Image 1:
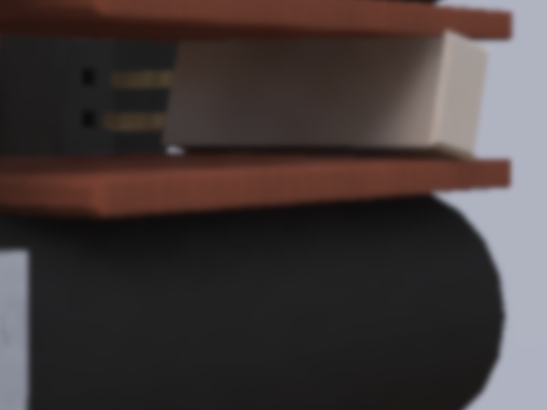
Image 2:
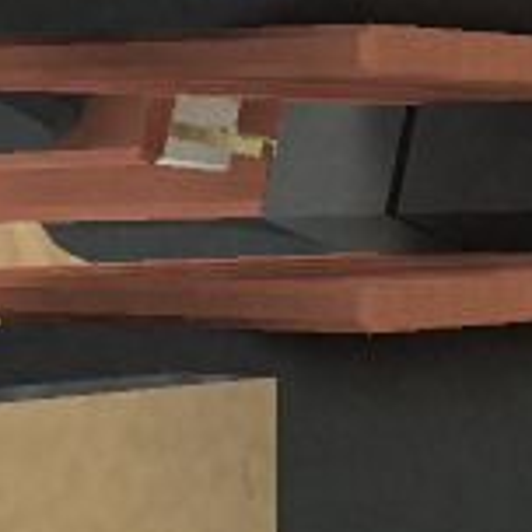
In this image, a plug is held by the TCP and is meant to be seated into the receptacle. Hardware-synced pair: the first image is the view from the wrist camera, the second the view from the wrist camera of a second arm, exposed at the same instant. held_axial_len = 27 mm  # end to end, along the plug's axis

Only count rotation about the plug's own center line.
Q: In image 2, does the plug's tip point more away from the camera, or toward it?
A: Toward

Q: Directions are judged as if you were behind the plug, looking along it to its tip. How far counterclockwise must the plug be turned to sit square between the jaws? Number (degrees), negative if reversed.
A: 13

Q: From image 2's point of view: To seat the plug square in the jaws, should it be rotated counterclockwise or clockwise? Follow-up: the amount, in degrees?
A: Clockwise, 13°

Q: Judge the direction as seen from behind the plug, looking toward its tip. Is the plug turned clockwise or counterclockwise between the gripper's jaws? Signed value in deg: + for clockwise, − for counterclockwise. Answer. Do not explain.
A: 13
